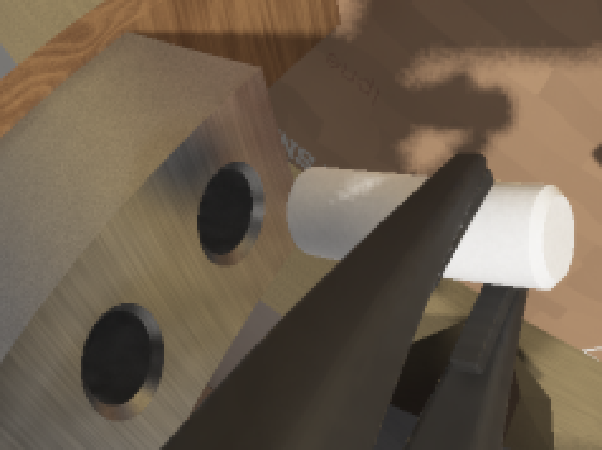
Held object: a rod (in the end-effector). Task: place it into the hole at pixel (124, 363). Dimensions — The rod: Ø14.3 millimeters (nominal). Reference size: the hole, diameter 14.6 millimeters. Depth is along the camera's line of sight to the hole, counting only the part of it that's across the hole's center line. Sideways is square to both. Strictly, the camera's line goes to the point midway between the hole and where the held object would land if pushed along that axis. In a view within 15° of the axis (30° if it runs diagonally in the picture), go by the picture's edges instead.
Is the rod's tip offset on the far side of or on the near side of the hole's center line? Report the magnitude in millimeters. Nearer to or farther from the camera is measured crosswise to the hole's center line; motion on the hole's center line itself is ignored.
18 mm to the far side
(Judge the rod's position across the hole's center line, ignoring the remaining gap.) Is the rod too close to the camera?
No.
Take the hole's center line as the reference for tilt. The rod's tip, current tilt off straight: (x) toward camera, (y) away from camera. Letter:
y
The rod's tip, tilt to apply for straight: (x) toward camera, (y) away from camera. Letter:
x
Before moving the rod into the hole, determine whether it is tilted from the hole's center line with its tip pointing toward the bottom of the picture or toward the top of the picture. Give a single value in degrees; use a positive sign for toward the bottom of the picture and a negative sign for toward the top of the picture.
5
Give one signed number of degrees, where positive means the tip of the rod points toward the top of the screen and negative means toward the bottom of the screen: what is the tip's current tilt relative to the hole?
-5
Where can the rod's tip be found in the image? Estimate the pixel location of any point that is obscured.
[310, 210]
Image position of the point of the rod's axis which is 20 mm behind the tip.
[403, 222]
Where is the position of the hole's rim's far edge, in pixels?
[155, 371]
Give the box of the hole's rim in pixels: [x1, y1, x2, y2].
[89, 314, 157, 410]
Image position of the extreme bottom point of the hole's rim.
[115, 410]
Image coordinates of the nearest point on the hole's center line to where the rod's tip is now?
[183, 400]
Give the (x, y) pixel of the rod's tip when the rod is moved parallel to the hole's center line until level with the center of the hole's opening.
[253, 190]
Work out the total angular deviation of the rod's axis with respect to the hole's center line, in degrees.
12
